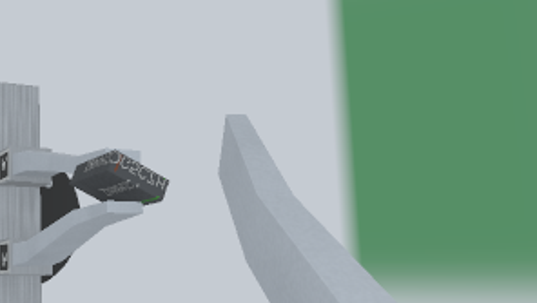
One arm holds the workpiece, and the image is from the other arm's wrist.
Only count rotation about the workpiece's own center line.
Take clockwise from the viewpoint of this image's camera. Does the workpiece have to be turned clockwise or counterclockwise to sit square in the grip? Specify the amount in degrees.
counterclockwise, 25 degrees

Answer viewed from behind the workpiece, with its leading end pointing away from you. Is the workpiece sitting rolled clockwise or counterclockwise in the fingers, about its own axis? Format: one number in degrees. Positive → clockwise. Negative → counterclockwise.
-25

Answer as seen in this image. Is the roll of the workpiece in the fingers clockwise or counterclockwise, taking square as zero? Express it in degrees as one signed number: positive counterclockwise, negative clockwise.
-25

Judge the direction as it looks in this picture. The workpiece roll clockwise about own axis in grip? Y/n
yes
